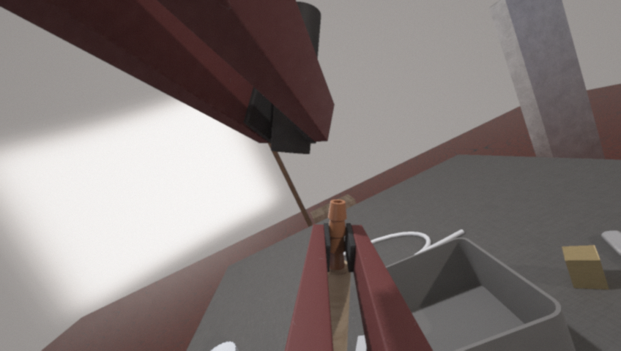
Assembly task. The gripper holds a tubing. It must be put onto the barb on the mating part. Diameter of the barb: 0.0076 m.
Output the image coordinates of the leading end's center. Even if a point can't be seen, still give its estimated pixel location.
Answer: (290, 152)
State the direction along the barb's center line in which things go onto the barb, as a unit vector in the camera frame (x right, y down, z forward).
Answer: [-0.01, 0.97, 0.23]
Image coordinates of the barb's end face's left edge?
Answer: (330, 201)
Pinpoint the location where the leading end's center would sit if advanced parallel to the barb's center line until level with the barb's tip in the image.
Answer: (291, 216)
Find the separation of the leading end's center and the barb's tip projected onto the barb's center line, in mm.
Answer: 21.3 mm
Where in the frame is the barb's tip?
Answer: (337, 201)
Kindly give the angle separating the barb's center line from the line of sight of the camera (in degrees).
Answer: 72.5 degrees
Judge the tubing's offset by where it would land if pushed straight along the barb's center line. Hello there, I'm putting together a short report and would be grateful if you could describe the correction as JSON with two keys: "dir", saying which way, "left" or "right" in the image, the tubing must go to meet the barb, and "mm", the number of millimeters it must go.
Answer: {"dir": "right", "mm": 16.9}
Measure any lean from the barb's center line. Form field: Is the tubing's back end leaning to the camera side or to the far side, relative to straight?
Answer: The back end leans 8.6° to the far side.
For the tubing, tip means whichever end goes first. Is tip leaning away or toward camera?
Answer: toward
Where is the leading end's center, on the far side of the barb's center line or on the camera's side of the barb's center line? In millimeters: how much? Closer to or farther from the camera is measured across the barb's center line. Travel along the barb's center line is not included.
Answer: camera's side, 17.1 mm
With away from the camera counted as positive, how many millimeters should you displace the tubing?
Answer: 17.1 mm
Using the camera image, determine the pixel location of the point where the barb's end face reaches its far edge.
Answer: (337, 199)
